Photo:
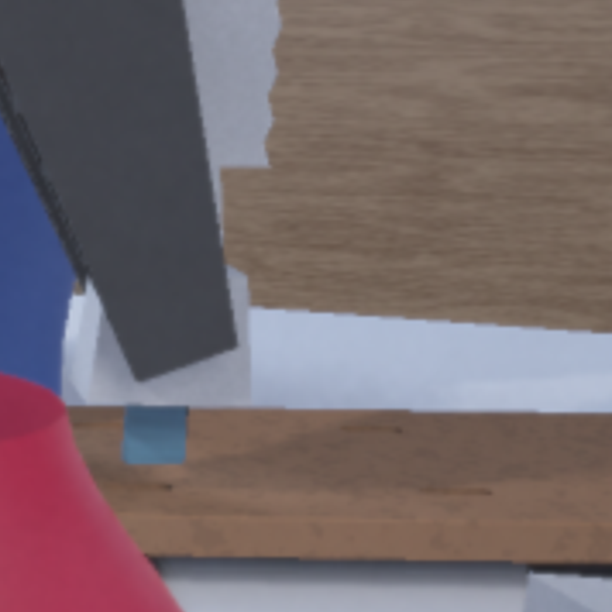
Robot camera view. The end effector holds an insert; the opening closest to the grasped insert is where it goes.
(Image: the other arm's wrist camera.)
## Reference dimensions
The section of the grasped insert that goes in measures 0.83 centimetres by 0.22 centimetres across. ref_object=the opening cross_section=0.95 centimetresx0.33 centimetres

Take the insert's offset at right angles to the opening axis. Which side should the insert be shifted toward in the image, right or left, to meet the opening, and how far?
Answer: Left, 1.7 mm

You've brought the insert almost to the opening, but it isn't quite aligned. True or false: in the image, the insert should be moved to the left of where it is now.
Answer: True
